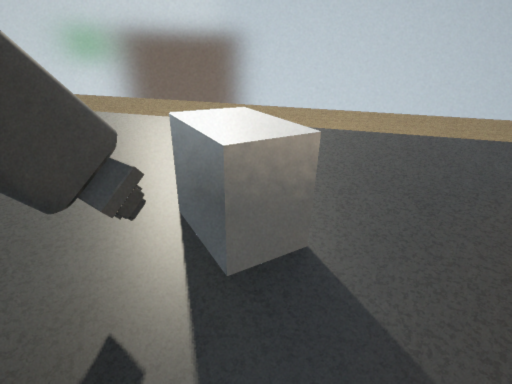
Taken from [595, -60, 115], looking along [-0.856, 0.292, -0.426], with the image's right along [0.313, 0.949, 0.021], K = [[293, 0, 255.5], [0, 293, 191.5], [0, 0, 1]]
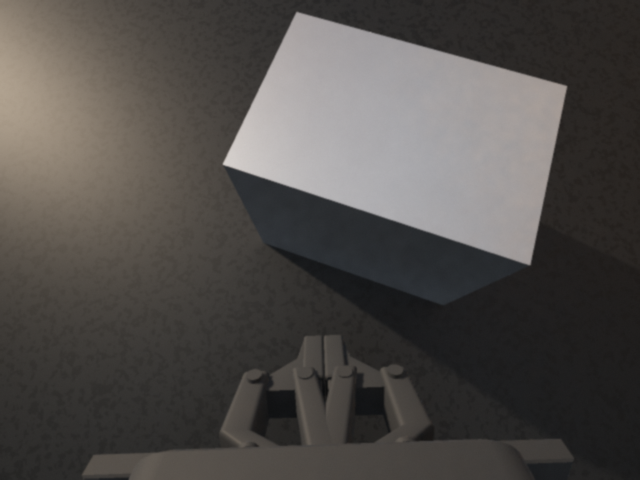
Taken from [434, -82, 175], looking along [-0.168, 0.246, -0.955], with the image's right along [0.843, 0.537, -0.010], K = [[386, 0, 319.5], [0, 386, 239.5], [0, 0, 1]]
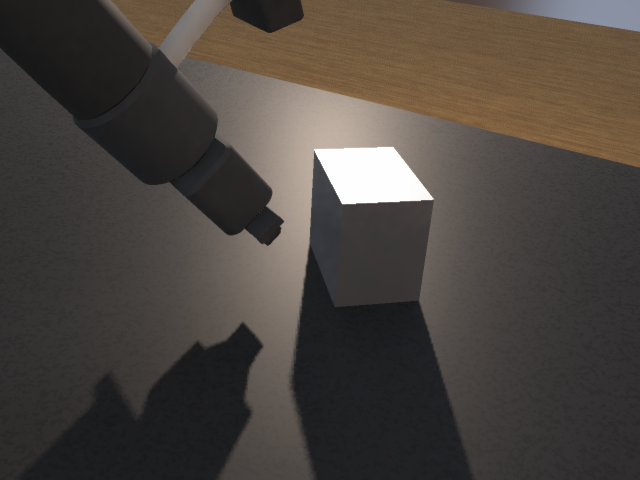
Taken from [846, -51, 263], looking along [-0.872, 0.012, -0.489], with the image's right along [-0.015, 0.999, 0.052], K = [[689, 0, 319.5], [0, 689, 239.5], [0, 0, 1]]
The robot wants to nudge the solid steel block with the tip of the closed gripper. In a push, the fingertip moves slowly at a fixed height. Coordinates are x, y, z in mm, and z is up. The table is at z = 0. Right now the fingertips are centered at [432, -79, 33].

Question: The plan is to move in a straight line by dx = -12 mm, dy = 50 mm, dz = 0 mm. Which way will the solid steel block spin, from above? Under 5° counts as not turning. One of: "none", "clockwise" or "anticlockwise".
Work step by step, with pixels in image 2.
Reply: The push goes from [323, 350] to [366, 222].
In image 2, it goes mostly up.
The center of mass is at [381, 181]. Projected to the push's height, it's at [379, 187].
The push's line passes through the center of mass.
Pushing up, through the center of mass, slides it with almost no turn.
Answer: none

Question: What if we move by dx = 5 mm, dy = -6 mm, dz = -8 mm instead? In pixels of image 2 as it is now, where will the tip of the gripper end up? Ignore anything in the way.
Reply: [326, 374]

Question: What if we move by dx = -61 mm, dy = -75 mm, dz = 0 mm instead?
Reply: [49, 446]
